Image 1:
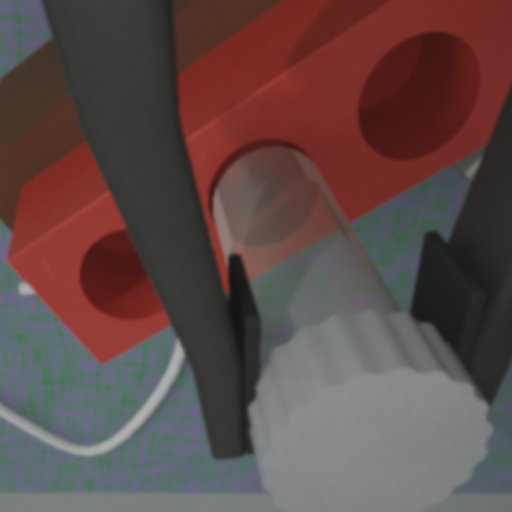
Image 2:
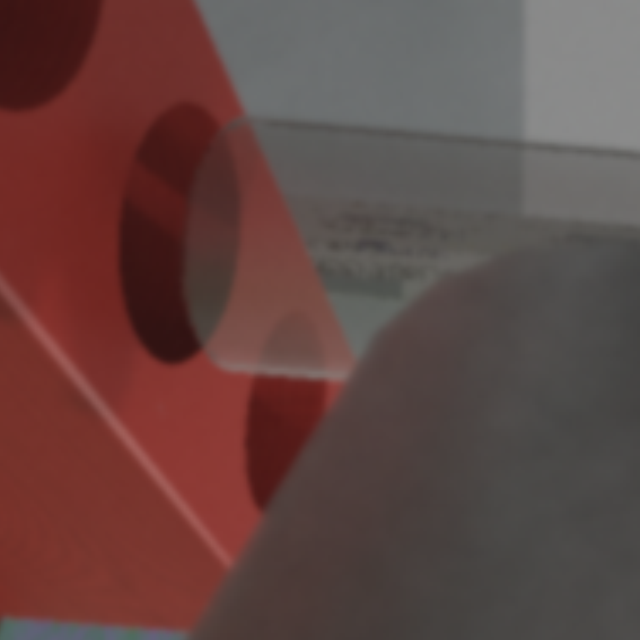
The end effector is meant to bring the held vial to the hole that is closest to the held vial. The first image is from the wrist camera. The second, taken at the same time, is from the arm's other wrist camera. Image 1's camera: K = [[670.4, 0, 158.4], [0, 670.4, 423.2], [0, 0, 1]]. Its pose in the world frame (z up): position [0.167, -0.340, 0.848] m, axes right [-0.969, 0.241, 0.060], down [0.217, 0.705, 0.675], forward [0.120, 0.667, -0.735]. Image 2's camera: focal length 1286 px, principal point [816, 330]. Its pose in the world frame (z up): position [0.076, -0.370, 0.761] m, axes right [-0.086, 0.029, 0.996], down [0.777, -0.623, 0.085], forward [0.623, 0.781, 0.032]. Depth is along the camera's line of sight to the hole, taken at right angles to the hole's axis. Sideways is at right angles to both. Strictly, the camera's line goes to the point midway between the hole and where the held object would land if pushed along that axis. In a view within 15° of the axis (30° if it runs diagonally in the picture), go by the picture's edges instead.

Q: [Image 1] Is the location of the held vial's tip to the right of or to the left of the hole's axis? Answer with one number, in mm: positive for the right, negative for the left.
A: 0.4
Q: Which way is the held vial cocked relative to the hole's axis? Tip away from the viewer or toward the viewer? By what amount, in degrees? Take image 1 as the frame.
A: 0 deg
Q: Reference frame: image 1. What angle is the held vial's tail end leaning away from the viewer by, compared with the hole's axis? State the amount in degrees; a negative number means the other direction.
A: 0
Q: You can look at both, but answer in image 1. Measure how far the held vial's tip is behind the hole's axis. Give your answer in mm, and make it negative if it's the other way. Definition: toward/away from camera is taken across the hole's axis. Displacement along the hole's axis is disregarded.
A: -0.8
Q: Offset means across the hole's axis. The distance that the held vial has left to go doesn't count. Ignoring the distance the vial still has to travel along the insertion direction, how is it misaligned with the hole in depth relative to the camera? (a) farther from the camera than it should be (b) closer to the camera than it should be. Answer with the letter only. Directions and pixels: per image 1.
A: b
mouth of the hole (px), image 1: [263, 195]
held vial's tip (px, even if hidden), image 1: [267, 201]
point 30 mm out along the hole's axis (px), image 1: [290, 262]
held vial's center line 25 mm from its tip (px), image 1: [291, 257]
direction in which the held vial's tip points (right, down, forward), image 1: [-0.06, -0.67, 0.74]
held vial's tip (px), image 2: [234, 243]
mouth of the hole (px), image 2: [185, 234]
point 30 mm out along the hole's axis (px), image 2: [500, 262]
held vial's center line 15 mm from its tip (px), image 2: [392, 256]
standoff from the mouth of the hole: 5.0 mm
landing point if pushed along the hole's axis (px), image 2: [181, 238]
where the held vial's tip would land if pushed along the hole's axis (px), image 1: [263, 191]
